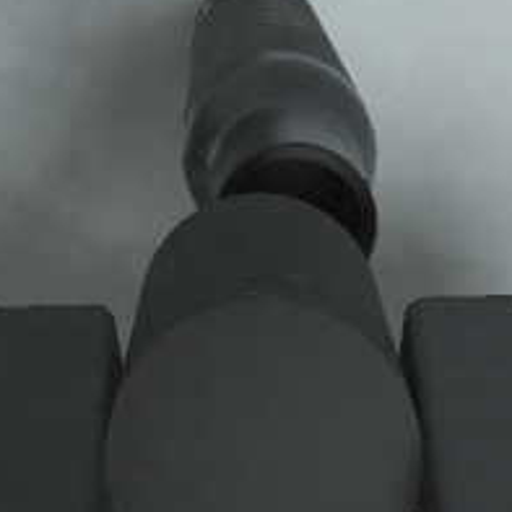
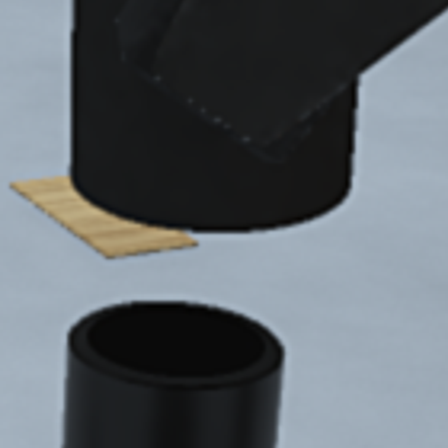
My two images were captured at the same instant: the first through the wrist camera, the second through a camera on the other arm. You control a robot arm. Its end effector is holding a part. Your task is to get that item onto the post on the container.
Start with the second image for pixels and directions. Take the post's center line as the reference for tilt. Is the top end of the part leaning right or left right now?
Left
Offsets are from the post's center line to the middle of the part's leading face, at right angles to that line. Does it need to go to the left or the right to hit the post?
left
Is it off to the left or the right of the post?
right
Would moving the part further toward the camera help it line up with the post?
No
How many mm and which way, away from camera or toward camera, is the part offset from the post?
3.6 mm toward the camera.
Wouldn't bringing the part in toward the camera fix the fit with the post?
No
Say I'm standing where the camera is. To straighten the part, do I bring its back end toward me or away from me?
Away
